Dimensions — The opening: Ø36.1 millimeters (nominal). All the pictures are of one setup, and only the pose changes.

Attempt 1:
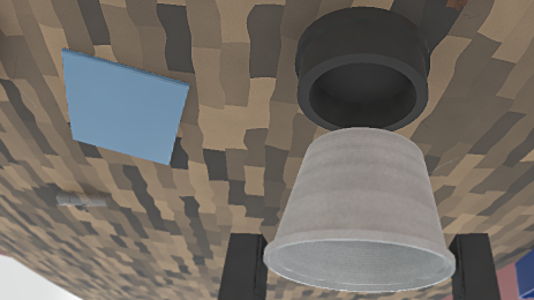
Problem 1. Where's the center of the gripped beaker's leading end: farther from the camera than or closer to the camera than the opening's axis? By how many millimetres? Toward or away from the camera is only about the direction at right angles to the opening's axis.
closer, 6.5 mm
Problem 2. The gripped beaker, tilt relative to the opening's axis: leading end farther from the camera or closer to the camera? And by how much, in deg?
0°
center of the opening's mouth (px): [362, 99]
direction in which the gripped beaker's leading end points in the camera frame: [0.05, -0.86, 0.51]

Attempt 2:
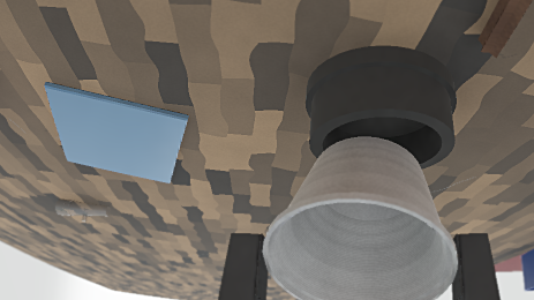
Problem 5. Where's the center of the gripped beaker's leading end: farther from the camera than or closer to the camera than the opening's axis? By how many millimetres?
farther, 3.5 mm
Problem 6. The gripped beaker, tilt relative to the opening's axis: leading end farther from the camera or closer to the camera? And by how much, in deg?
farther, 26°
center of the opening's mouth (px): [382, 147]
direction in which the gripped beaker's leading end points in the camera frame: [0.08, -0.62, 0.78]

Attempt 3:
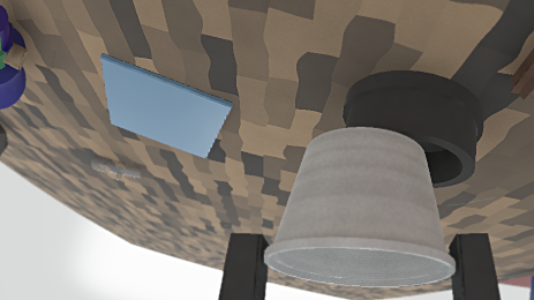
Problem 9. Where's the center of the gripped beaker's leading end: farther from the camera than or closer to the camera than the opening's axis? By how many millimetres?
closer, 16.8 mm
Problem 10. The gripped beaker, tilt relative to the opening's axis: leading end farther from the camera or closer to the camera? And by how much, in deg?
farther, 3°
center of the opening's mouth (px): [407, 163]
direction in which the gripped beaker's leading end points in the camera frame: [0.06, -0.89, 0.45]

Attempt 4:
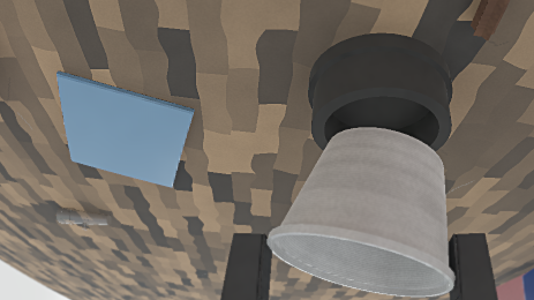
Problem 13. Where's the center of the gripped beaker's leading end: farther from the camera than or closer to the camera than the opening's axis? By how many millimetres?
closer, 5.8 mm
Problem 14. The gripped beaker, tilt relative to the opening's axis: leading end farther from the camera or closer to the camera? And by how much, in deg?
0°
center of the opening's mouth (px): [381, 132]
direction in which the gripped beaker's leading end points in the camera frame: [0.23, -0.85, 0.48]

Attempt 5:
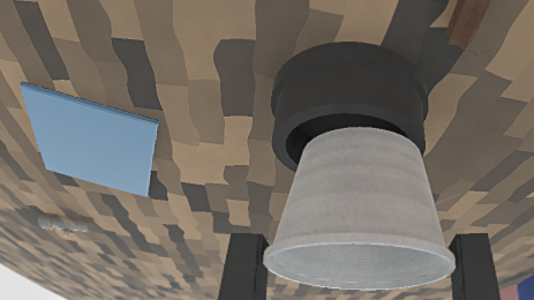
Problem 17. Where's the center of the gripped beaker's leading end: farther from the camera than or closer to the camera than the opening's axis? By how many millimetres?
farther, 0.4 mm
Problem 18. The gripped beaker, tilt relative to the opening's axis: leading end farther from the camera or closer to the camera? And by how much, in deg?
closer, 1°
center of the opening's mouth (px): [348, 150]
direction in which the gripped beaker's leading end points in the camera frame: [0.03, -0.87, 0.49]

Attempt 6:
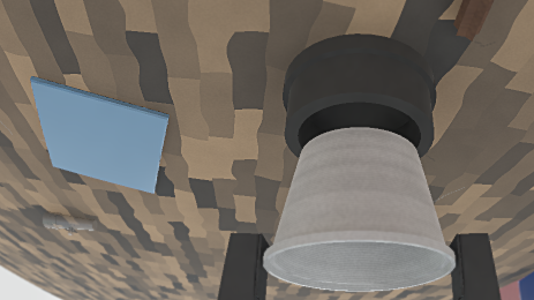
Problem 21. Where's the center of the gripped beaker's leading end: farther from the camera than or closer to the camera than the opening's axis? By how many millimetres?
0.0 mm
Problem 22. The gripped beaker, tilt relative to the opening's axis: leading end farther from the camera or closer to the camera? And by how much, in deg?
0°
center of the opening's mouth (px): [359, 140]
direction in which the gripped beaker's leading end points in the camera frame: [0.00, -0.86, 0.51]

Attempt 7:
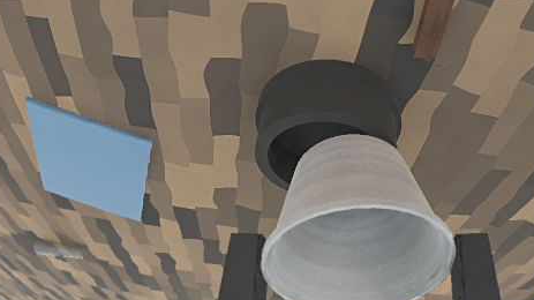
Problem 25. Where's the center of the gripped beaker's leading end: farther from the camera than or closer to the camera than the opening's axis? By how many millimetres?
farther, 0.1 mm
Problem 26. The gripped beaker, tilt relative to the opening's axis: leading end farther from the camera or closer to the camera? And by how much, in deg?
farther, 11°
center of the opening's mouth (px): [325, 161]
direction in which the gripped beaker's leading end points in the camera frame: [-0.08, -0.67, 0.74]
